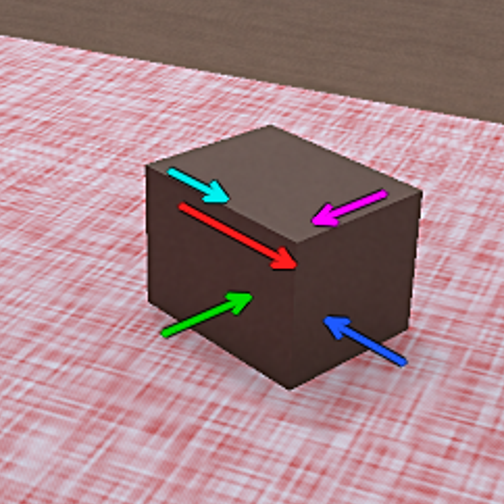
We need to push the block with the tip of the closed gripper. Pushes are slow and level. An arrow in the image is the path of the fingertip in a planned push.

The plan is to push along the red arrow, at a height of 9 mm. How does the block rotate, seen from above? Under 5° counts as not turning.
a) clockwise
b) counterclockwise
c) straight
a
